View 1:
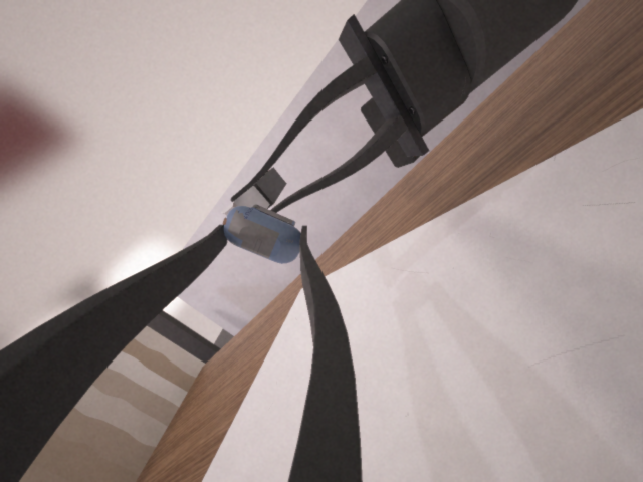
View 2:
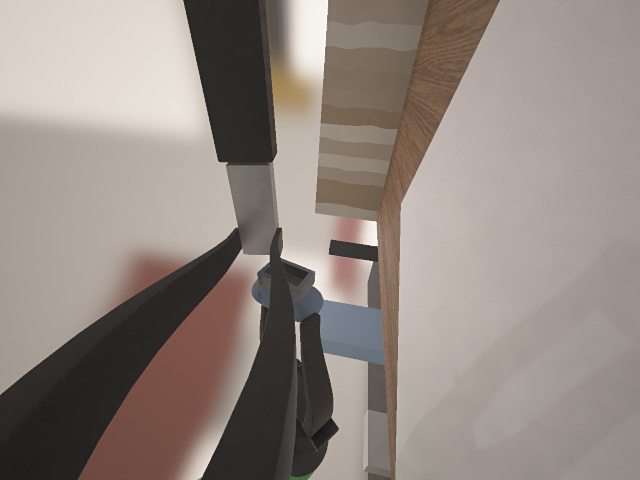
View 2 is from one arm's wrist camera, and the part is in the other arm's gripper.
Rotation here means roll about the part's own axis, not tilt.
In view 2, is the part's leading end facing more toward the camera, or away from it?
Toward
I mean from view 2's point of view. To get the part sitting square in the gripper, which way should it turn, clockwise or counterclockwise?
Clockwise
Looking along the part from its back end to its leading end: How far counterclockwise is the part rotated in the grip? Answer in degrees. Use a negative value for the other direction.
-24
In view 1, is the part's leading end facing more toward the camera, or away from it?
Away
